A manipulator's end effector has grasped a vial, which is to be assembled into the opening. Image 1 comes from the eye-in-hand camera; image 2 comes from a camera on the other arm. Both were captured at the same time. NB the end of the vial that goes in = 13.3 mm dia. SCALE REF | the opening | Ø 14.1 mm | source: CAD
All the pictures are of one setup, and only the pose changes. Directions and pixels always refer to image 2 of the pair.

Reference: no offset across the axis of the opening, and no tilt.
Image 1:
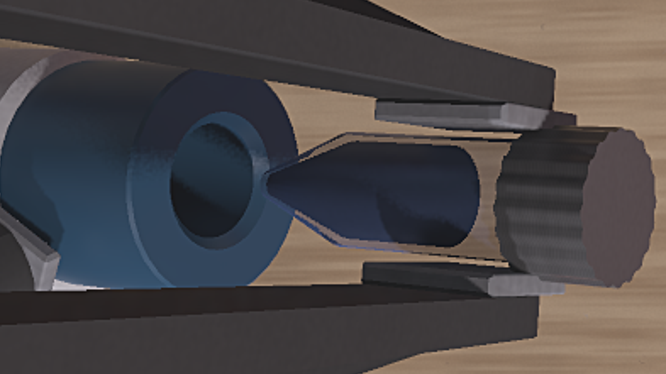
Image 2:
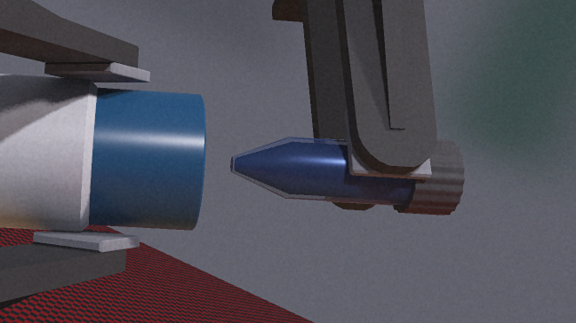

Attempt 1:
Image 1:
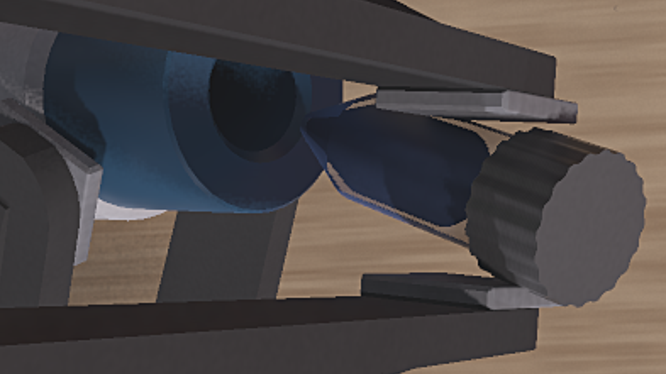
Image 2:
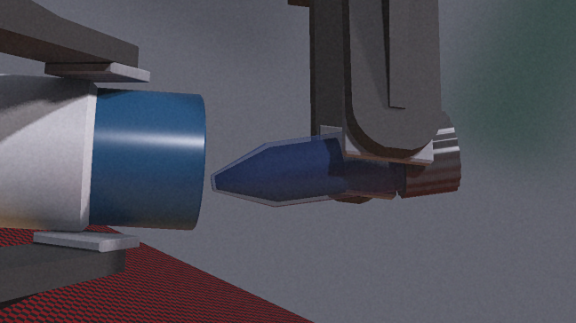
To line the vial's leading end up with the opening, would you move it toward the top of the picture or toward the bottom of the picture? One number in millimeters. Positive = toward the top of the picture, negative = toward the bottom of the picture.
4.2
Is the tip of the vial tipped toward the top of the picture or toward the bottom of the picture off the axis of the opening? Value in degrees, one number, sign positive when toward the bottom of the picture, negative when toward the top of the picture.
11
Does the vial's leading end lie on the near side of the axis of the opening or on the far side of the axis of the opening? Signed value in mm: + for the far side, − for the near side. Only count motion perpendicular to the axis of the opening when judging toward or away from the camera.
-5.2
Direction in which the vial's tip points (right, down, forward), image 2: [-0.98, 0.15, 0.10]
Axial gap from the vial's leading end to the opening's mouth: 2.7 mm

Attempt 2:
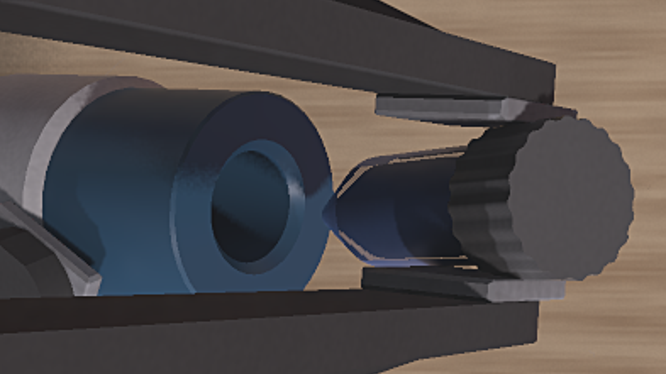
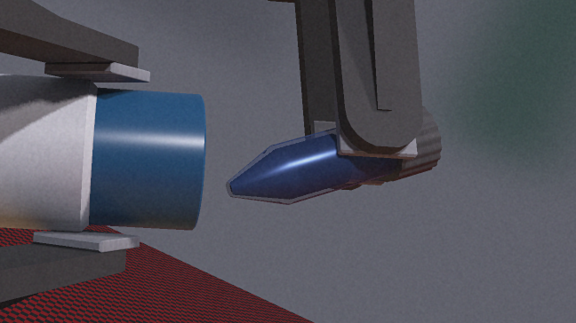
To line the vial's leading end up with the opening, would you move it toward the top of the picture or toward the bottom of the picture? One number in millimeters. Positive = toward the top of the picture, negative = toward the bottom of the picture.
5.4
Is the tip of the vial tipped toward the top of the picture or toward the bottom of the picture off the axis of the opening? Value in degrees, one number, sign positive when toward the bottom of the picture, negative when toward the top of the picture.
18
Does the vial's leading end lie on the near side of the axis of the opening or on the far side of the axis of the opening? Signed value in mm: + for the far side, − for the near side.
-2.3
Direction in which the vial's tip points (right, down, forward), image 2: [-0.93, 0.24, -0.28]
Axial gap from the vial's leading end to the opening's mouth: 6.9 mm

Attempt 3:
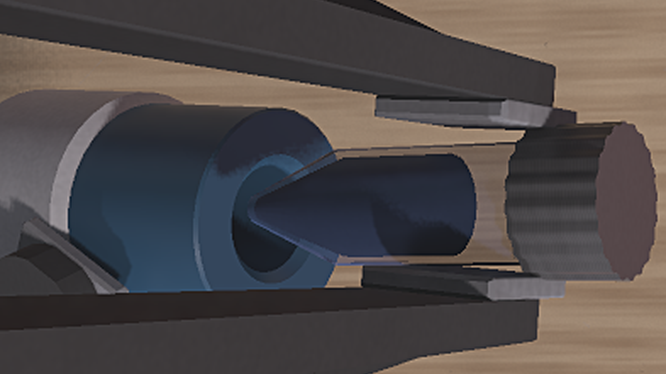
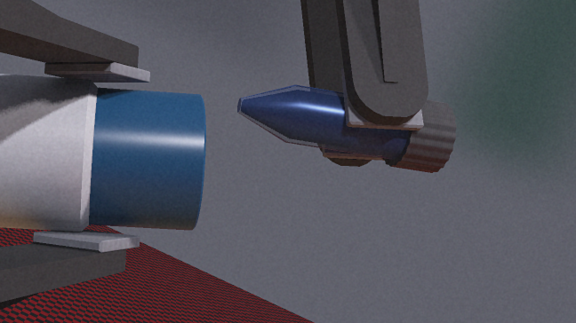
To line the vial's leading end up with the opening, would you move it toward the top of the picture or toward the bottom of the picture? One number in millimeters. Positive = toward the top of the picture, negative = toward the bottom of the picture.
-13.0
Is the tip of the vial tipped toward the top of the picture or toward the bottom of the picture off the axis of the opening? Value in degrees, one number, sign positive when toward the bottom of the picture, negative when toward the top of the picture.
-5
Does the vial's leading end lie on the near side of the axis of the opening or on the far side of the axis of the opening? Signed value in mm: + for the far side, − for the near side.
7.4
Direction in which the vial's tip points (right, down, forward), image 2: [-0.98, -0.16, -0.11]
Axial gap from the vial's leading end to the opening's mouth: 9.7 mm

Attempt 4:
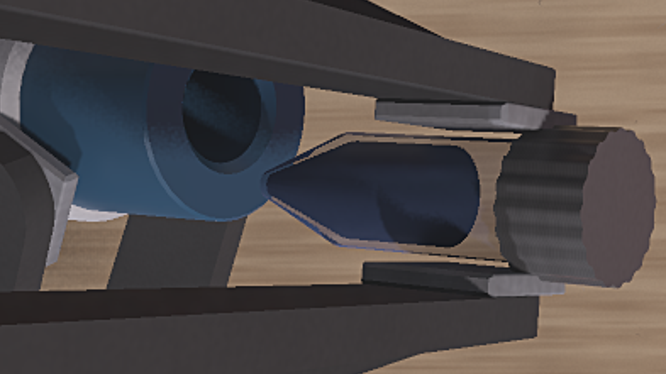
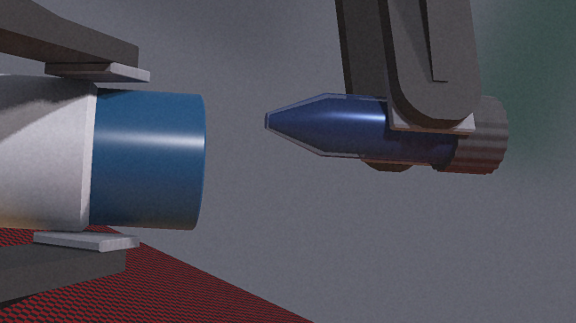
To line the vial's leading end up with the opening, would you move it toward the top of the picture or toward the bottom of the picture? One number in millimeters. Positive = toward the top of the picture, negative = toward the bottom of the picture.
-9.5
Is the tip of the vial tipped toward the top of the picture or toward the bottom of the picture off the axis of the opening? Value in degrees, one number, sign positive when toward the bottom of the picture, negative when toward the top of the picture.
0
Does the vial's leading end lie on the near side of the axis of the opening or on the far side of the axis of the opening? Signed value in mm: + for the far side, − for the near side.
-6.0
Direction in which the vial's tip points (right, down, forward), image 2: [-1.00, -0.06, -0.07]
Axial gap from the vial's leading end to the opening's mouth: 13.1 mm
